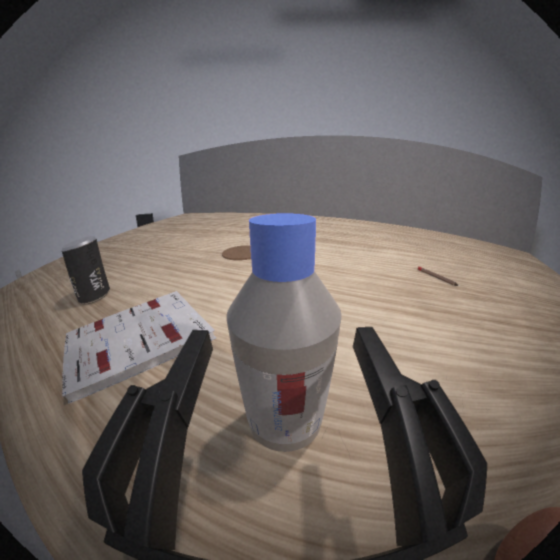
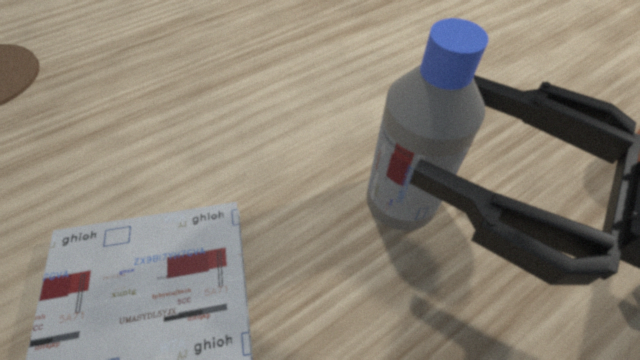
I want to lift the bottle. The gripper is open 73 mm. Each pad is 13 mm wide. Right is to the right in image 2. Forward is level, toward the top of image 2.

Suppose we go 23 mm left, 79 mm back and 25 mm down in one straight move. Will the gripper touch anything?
Yes.
